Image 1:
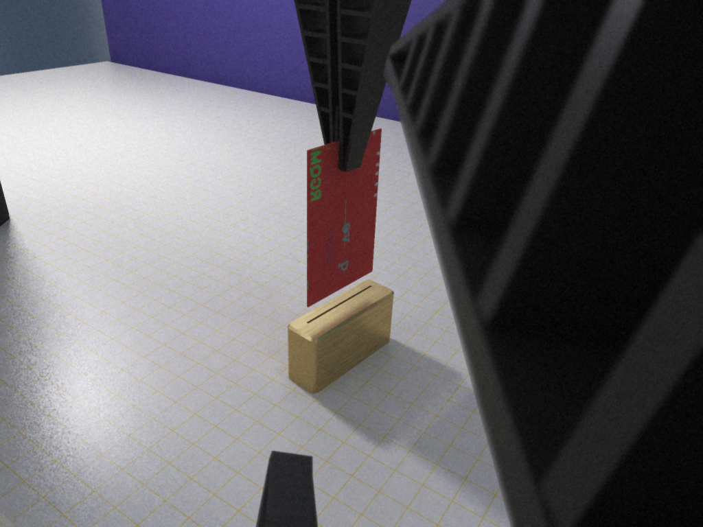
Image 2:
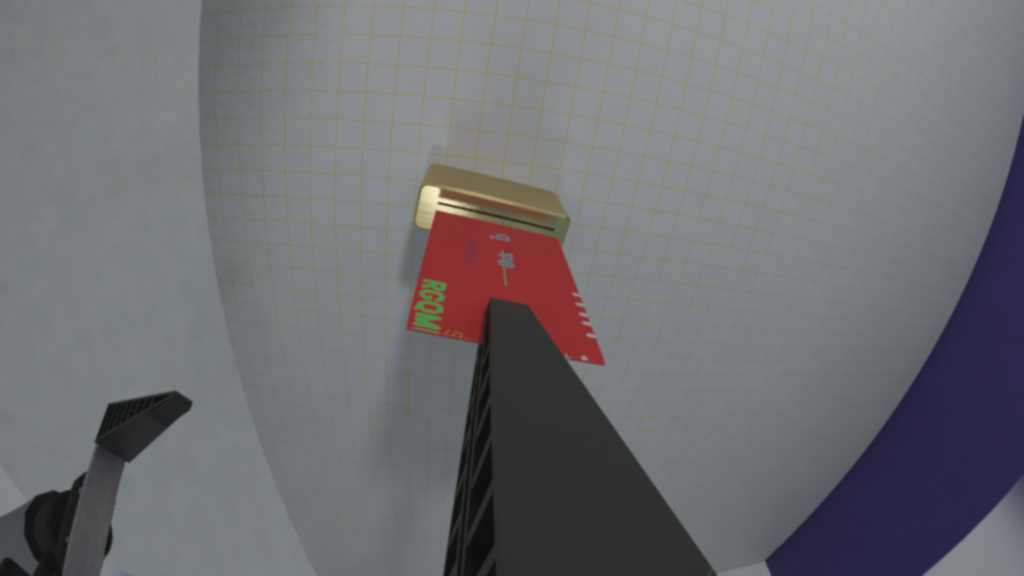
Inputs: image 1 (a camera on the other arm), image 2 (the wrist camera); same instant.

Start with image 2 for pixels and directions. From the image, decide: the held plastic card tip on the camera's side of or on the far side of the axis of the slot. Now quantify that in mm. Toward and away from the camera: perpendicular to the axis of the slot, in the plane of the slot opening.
0 mm
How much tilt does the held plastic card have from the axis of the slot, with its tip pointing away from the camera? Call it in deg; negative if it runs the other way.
0.0
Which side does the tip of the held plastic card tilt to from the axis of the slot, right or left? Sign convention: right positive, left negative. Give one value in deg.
0.2
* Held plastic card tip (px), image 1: (341, 288)
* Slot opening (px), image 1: (341, 303)
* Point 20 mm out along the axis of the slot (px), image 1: (342, 273)
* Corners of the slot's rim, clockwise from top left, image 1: (307, 321), (369, 285), (371, 286), (309, 322)
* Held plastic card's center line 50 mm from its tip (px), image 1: (344, 206)
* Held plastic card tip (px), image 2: (497, 224)
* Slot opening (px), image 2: (497, 216)
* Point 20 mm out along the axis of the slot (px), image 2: (499, 233)
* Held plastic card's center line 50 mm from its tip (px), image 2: (503, 281)
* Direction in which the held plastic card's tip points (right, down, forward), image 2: [-0.06, -0.49, 0.87]
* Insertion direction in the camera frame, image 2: [-0.07, -0.49, 0.87]
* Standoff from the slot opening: 10 mm
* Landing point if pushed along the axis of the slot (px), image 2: (496, 216)
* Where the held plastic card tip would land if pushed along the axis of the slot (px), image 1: (341, 303)
